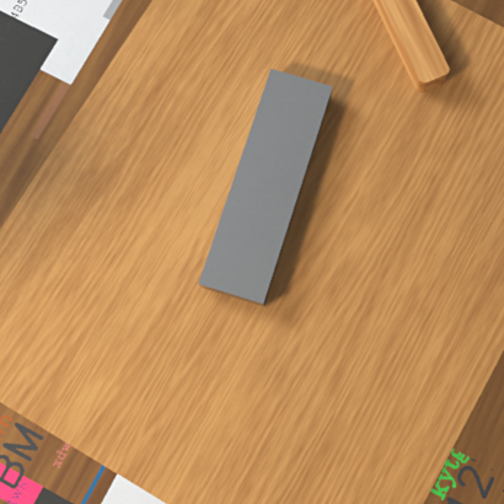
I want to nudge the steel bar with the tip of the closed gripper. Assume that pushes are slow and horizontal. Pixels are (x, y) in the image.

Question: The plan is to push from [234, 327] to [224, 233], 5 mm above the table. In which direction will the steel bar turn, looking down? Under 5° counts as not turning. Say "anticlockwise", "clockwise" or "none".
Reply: clockwise
